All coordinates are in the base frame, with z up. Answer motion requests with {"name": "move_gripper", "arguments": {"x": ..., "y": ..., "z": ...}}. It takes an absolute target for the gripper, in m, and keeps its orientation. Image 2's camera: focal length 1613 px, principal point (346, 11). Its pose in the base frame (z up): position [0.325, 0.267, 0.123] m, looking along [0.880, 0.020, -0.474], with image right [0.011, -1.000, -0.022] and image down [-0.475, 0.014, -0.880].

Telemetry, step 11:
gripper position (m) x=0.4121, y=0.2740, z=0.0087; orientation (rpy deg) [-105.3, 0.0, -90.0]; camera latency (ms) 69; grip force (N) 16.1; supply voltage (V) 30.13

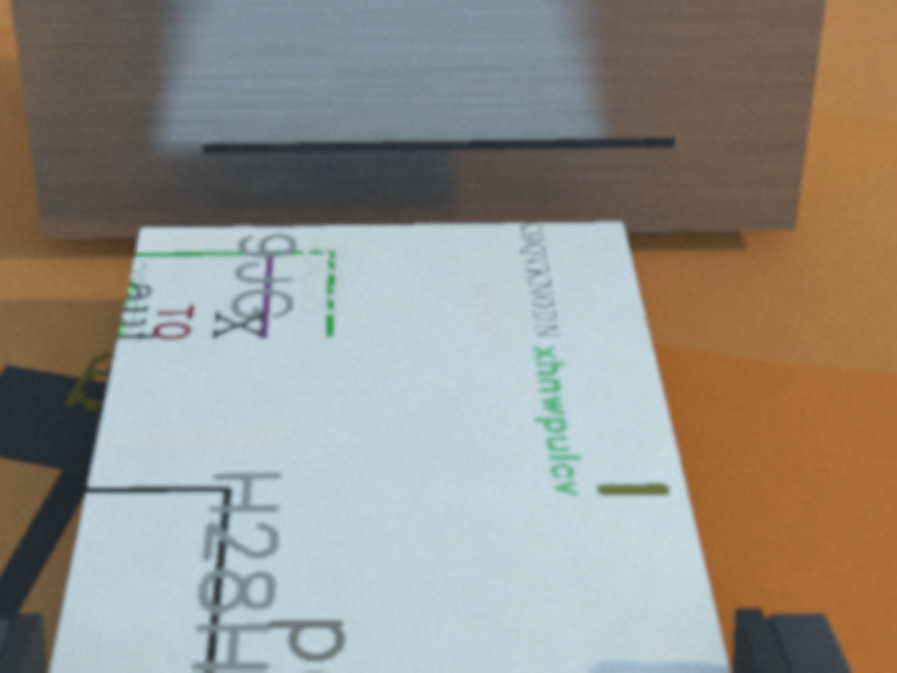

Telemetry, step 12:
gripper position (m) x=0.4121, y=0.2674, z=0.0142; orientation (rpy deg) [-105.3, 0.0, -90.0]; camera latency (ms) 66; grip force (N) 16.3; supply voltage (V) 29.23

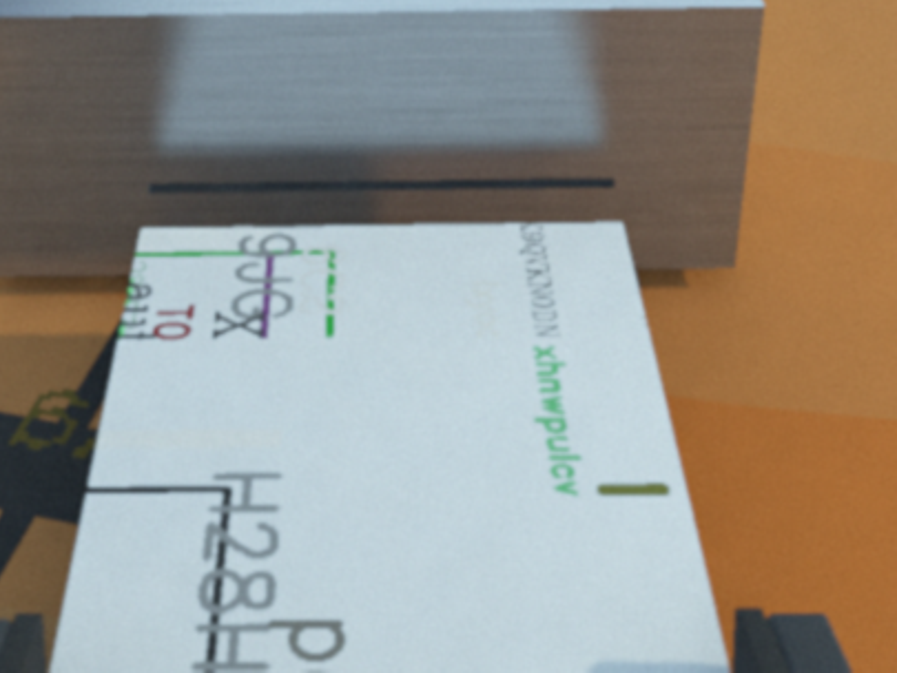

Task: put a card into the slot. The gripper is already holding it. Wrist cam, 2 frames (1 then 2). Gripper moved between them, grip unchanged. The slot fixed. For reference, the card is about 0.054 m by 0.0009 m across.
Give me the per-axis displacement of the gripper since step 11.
x=0.0000, y=-0.0066, z=0.0055
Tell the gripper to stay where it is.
{"name": "move_gripper", "arguments": {"x": 0.4121, "y": 0.2674, "z": 0.0142}}
